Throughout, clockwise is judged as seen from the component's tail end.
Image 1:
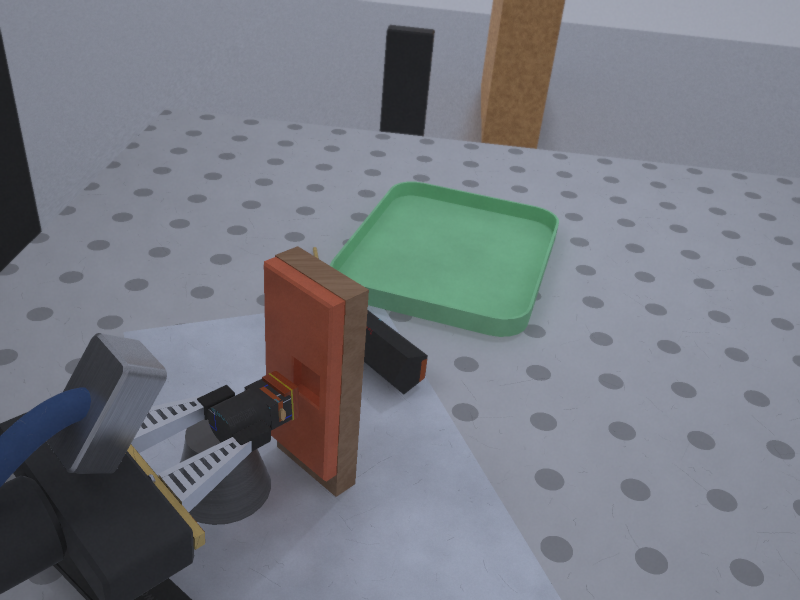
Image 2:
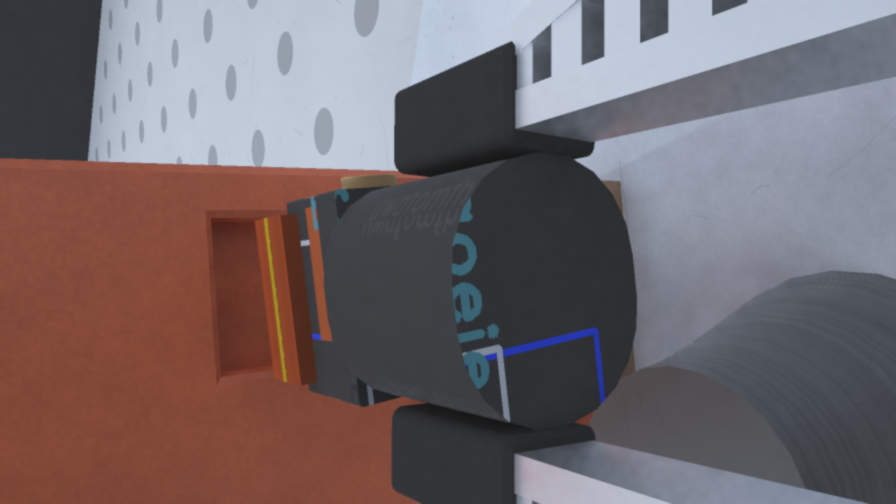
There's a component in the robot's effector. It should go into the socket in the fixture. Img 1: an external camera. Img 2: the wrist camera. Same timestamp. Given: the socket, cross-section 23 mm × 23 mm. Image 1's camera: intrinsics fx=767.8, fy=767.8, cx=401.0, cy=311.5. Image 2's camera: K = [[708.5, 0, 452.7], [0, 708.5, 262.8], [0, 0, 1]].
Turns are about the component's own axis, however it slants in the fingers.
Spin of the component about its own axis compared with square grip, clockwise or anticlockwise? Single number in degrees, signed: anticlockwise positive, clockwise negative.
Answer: +8
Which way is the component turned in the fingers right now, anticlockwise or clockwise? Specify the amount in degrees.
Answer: Anticlockwise, 8°
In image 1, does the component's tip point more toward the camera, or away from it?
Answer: Away
